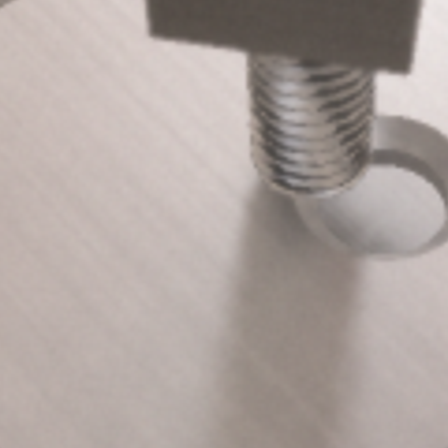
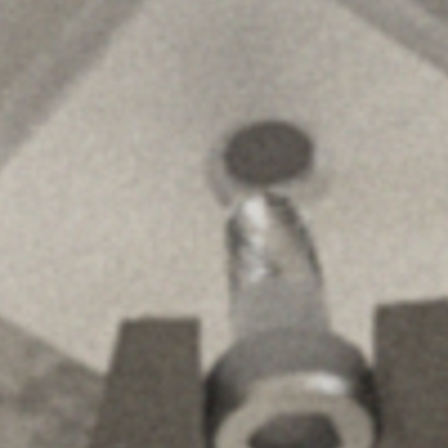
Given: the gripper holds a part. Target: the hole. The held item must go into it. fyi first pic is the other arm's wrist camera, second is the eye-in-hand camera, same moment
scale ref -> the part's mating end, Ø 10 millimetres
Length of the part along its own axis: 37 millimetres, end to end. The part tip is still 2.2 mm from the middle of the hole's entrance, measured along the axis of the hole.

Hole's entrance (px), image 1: (383, 185)
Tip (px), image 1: (311, 153)
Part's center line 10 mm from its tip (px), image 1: (311, 70)
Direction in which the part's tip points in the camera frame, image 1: [-0.03, 0.66, 0.75]
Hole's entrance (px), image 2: (270, 168)
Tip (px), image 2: (267, 221)
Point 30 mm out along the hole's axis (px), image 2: (293, 331)
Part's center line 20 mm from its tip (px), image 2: (280, 328)
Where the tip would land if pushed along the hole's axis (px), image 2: (266, 211)
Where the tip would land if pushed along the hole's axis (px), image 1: (311, 170)
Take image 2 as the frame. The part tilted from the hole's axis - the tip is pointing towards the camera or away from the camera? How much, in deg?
0.0 degrees
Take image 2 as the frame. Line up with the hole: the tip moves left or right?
Right
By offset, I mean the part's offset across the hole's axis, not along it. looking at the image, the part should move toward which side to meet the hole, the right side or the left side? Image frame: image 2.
the right side
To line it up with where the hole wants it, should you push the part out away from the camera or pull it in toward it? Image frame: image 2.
Pull in
